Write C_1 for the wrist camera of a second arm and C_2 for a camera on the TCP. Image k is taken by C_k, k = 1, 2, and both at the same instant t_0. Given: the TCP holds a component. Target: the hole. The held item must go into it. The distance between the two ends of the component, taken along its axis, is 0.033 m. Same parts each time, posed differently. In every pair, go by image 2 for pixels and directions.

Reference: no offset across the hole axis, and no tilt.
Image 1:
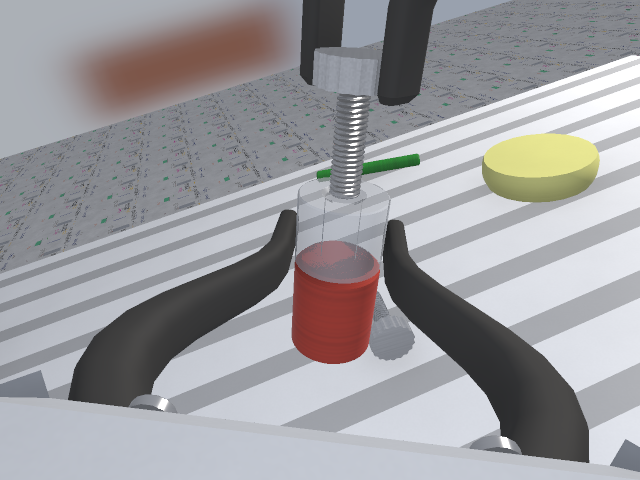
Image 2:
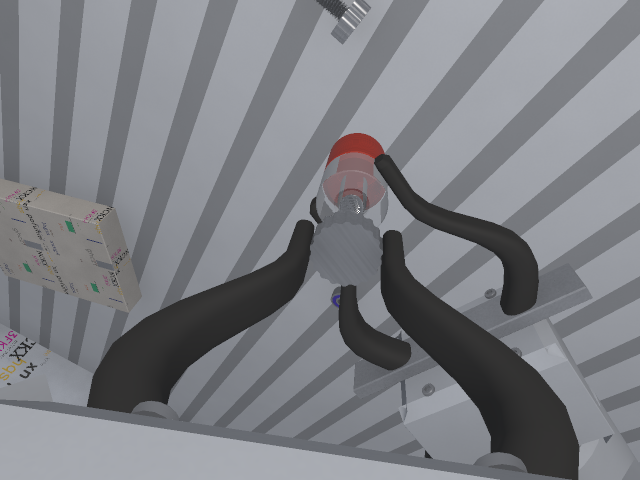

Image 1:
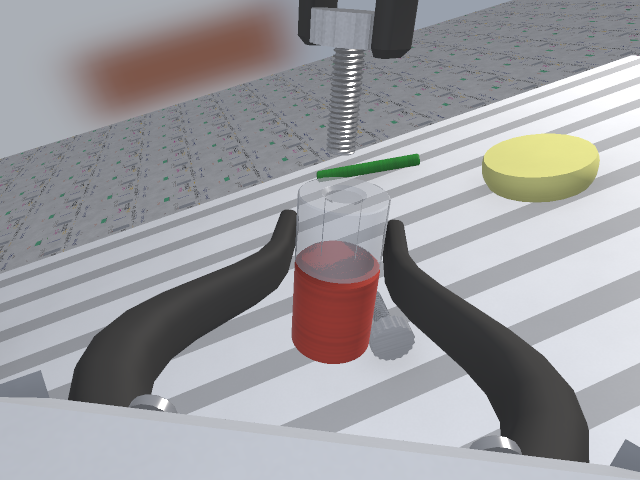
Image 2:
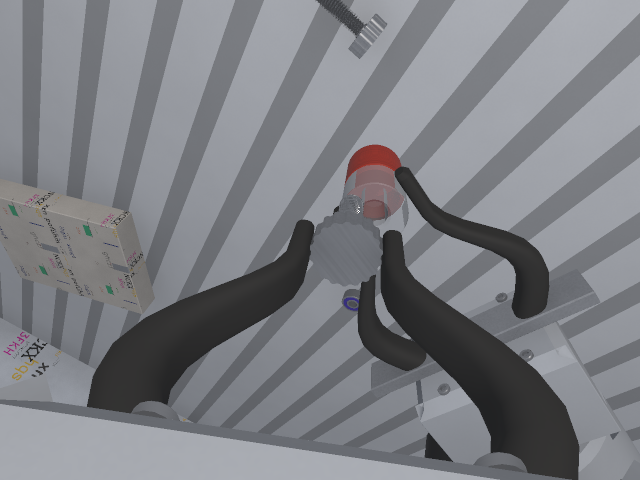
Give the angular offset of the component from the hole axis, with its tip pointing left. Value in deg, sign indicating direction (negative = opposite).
0.0
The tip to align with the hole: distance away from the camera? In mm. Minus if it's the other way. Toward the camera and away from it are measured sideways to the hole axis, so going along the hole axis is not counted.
6.6
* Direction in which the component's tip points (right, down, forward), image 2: [0.11, -0.45, 0.88]

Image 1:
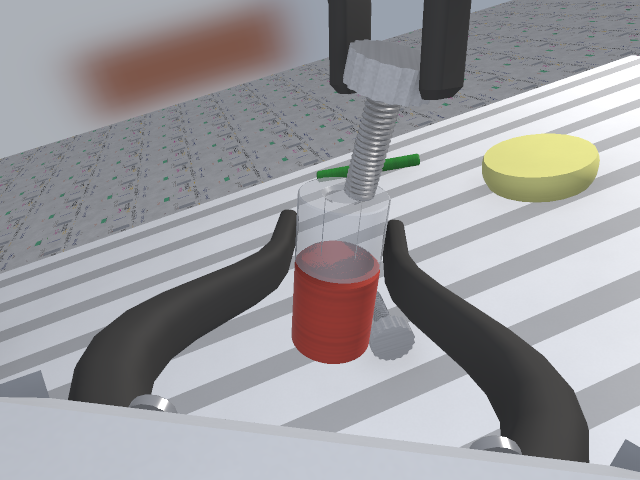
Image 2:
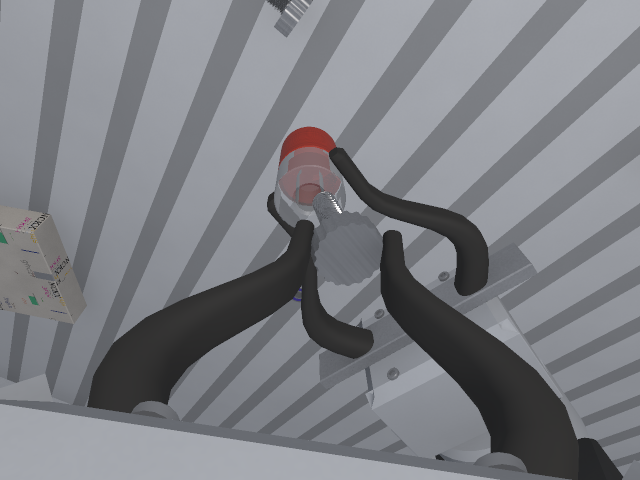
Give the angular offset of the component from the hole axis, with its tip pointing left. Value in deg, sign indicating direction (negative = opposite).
9.8
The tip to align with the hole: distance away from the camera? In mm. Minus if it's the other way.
-0.3
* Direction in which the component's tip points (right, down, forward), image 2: [-0.19, -0.49, 0.85]

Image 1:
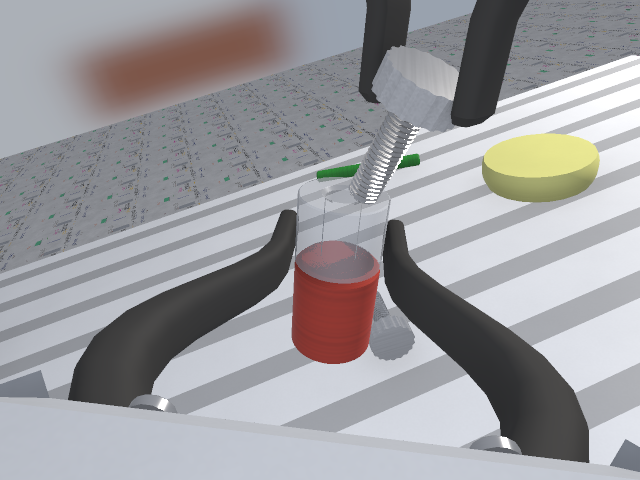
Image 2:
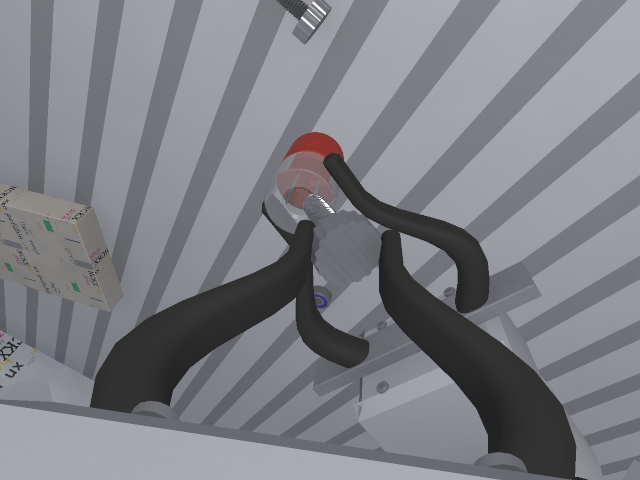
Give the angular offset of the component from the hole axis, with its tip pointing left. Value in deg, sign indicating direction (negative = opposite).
22.4
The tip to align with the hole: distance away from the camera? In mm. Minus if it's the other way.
2.2
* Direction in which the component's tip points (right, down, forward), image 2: [-0.29, -0.45, 0.84]
